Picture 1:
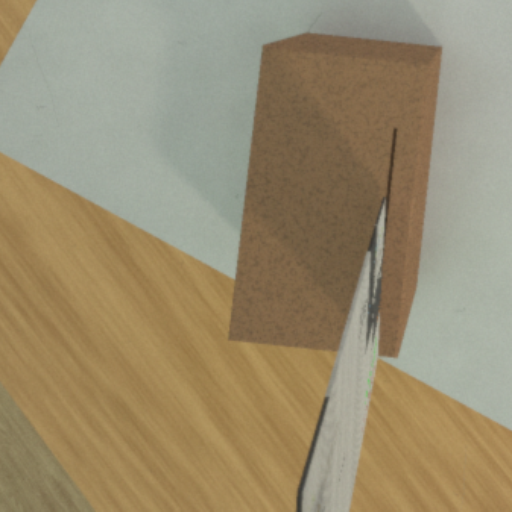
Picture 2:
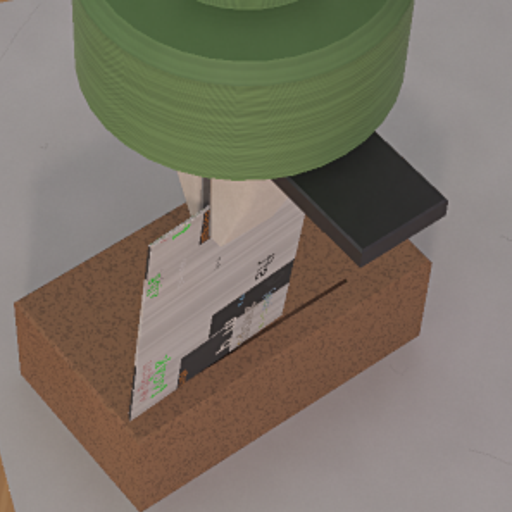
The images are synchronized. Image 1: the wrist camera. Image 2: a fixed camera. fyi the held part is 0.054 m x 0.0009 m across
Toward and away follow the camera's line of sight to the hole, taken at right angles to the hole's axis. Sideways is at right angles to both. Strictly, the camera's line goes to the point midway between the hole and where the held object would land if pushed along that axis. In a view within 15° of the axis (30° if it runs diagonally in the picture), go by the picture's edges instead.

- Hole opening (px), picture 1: (386, 206)
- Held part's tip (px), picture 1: (380, 276)
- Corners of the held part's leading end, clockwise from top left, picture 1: (382, 200), (385, 200), (378, 352), (375, 352)
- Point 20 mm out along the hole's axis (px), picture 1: (369, 241)
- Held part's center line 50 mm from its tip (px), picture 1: (346, 427)
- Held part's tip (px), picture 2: (205, 366)
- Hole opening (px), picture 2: (270, 327)
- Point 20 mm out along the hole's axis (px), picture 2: (273, 283)
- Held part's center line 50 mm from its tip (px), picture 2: (223, 268)
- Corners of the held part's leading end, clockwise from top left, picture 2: (132, 416), (275, 315), (277, 317), (134, 418)
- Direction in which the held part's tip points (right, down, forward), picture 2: [-0.05, 0.47, 0.88]
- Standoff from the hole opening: 1.5 mm
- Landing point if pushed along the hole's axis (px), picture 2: (205, 369)
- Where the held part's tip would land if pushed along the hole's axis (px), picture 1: (381, 273)
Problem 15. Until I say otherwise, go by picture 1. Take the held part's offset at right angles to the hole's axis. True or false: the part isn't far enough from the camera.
False
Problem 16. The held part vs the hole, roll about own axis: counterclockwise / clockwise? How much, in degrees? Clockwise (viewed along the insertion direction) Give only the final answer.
Counterclockwise, 3°
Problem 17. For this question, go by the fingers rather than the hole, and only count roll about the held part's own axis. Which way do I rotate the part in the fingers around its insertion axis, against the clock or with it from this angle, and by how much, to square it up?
With the clock, 3°
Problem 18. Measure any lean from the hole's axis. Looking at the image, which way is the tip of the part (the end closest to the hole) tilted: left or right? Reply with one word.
left
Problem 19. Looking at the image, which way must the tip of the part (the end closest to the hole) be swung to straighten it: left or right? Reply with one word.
right
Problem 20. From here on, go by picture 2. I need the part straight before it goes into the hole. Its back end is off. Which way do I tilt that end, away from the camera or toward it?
Away from the camera.
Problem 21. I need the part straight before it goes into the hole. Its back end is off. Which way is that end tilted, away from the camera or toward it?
Toward the camera.
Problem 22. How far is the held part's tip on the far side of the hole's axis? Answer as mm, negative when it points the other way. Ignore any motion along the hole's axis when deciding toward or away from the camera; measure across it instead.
-15.4
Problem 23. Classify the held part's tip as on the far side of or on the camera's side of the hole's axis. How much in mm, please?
Camera's side, 15.4 mm
